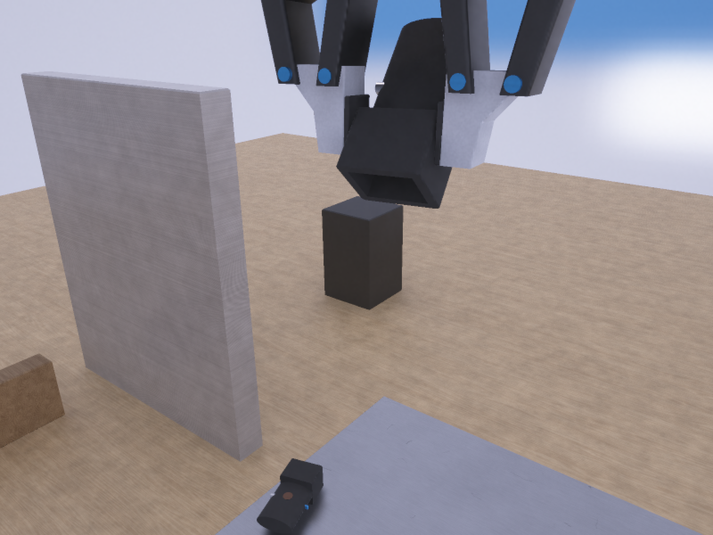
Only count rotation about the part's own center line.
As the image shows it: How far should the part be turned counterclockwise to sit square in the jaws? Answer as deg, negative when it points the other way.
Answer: -2
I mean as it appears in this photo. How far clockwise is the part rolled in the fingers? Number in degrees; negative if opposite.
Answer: -2
